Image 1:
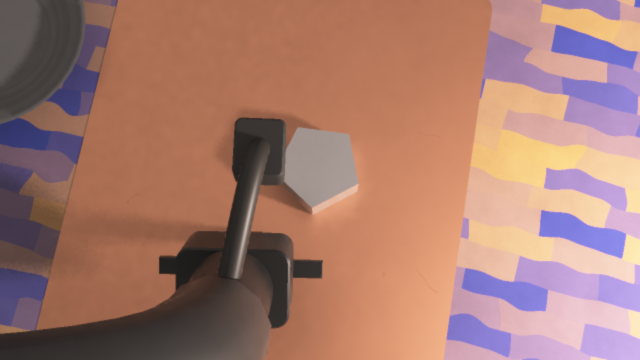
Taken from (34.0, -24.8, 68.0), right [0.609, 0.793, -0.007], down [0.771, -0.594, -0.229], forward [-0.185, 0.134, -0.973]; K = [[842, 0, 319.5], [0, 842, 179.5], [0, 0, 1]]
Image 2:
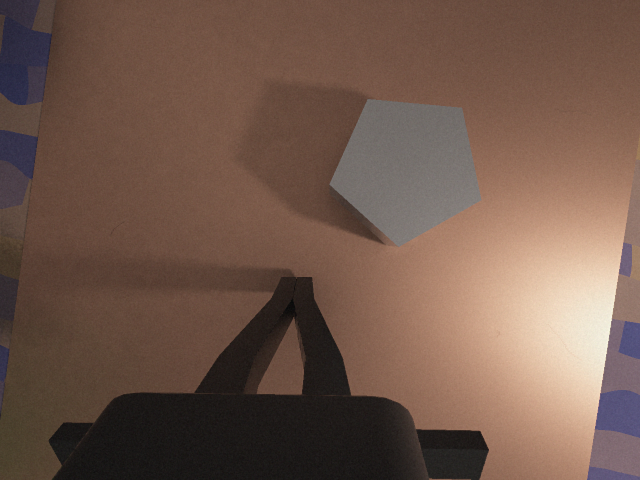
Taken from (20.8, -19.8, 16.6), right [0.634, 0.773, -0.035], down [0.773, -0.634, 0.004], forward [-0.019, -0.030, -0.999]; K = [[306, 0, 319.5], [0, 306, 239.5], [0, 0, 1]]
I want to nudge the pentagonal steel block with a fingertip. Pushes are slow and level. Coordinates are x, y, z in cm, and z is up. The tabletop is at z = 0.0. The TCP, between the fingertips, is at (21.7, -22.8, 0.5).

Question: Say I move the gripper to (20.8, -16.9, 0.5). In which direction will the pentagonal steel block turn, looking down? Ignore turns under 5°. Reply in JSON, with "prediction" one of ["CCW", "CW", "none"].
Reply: {"prediction": "none"}

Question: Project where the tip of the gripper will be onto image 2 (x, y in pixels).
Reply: (372, 204)
